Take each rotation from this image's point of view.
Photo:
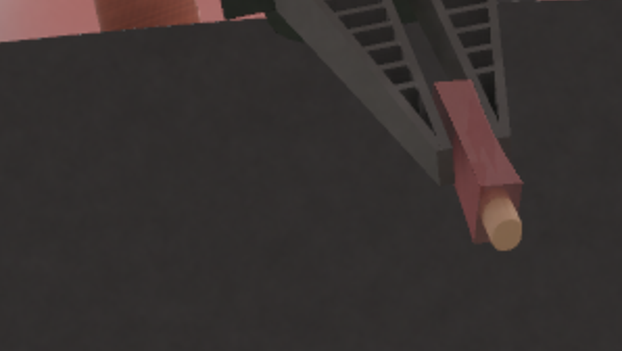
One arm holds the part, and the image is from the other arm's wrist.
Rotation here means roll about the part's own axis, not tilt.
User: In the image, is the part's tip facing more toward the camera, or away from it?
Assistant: Toward
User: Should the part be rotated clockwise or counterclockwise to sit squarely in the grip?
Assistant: Counterclockwise
